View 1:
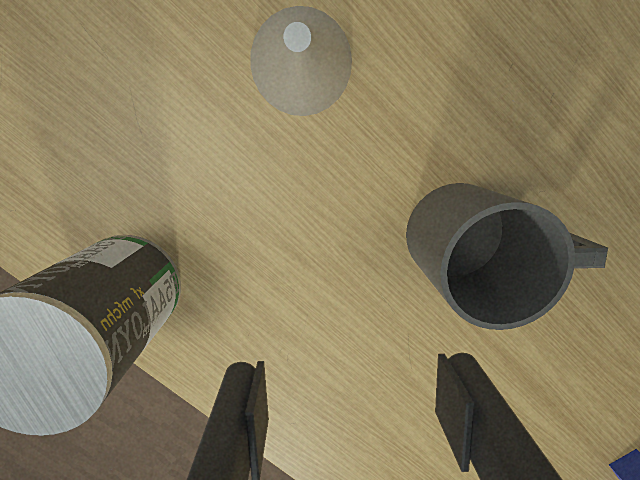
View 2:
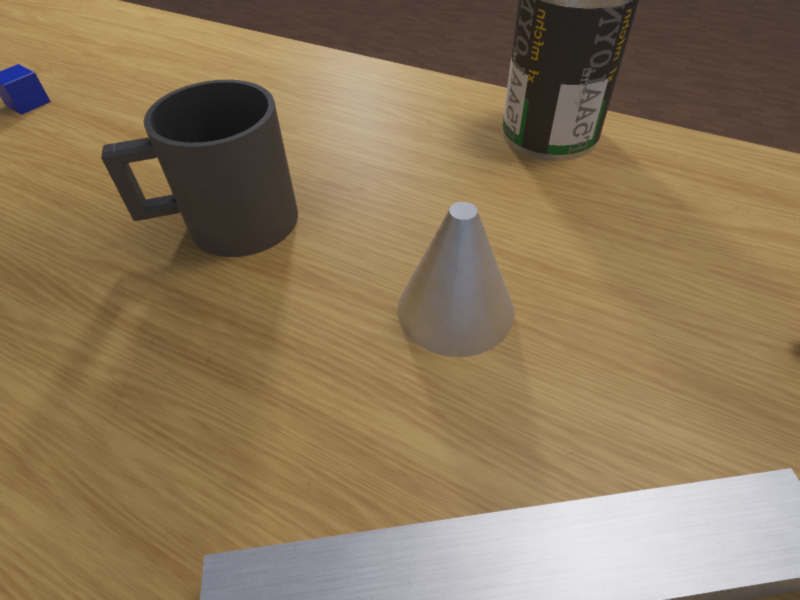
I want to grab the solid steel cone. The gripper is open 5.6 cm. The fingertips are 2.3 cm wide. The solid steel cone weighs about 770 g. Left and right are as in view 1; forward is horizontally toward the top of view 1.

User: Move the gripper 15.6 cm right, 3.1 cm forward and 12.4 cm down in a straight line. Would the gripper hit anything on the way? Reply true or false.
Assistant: true
